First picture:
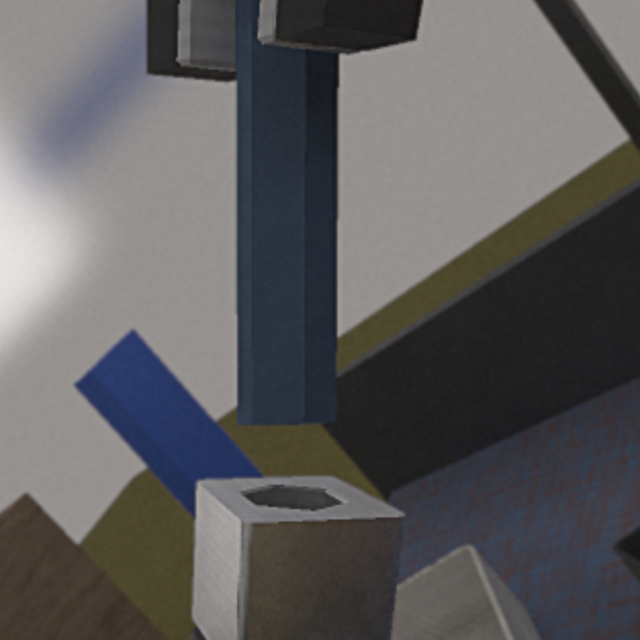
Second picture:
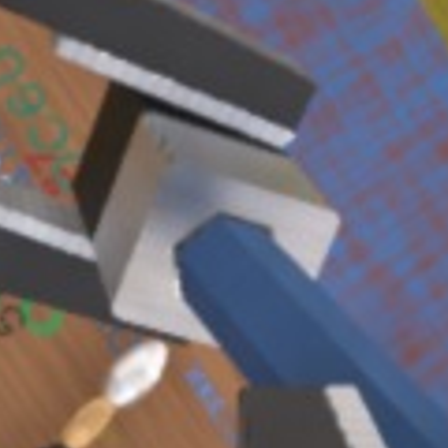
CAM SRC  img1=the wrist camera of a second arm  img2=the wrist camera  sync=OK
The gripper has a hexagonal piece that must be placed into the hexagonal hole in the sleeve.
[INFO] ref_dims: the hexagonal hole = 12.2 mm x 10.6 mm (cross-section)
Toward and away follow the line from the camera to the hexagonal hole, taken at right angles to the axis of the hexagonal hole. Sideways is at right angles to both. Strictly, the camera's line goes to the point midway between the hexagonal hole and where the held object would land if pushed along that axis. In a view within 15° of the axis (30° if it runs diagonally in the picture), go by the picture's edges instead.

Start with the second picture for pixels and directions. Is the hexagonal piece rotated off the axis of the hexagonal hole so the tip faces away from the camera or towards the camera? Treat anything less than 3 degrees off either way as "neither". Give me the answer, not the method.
towards

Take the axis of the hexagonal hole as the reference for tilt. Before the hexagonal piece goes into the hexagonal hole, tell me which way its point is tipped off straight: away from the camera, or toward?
Toward

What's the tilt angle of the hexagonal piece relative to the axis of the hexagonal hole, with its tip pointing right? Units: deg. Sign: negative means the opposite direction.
-7

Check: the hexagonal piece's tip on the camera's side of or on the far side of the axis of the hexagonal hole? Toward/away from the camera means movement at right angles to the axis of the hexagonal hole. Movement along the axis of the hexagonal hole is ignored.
camera's side

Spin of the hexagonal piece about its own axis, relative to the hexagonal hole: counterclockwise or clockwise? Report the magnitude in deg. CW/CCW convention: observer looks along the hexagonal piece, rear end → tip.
clockwise, 1 degree
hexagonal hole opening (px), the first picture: (292, 496)
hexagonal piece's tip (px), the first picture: (285, 423)
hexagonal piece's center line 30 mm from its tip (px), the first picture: (285, 139)
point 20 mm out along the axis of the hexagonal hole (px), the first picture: (305, 321)
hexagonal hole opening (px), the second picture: (225, 265)
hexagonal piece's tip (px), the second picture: (222, 264)
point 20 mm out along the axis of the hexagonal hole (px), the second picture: (269, 344)
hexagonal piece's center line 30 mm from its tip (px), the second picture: (360, 419)
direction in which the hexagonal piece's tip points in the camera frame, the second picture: [-0.33, -0.42, 0.84]
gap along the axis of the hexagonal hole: 9.3 mm
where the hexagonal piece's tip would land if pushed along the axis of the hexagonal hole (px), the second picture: (204, 231)
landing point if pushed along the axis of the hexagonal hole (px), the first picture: (280, 505)

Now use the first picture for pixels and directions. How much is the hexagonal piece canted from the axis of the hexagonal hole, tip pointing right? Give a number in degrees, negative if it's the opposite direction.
4
